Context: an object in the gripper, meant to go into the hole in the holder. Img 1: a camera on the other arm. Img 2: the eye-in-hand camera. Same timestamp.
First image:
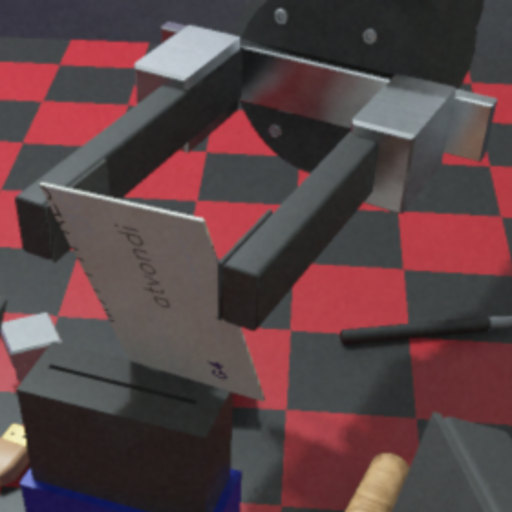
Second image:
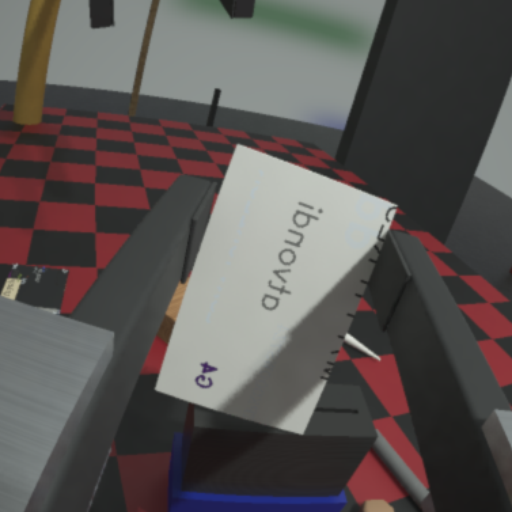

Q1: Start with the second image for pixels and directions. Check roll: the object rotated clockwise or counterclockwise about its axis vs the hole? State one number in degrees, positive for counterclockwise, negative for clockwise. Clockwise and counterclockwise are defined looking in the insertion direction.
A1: -9.5
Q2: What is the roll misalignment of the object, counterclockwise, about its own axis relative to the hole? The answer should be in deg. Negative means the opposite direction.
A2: -9.5
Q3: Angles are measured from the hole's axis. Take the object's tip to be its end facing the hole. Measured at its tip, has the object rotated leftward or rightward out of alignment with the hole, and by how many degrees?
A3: Leftward, 1.8°
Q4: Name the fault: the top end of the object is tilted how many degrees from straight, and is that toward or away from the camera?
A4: 19.3 degrees away from the camera
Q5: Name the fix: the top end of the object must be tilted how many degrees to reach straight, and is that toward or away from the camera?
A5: 19.3 degrees toward the camera
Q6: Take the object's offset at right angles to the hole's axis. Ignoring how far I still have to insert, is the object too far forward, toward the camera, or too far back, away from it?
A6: It's too far forward.
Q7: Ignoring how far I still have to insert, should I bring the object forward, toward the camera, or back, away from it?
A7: I should bring it back.
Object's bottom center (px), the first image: (195, 379)
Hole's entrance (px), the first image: (121, 383)
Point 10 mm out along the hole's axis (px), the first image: (119, 361)
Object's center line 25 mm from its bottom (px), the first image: (176, 336)
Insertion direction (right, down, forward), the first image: [0.00, 0.71, 0.70]
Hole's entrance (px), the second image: (291, 407)
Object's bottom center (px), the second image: (229, 414)
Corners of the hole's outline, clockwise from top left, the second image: (219, 399), (356, 409), (358, 413), (219, 403)
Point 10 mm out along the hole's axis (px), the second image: (299, 390)
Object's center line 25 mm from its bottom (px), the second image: (253, 352)
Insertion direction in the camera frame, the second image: [-0.28, 0.87, 0.42]
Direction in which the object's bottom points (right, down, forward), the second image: [-0.35, 0.93, 0.10]
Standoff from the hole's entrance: 2.7 mm
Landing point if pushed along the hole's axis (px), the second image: (228, 419)
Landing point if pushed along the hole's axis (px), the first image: (195, 385)
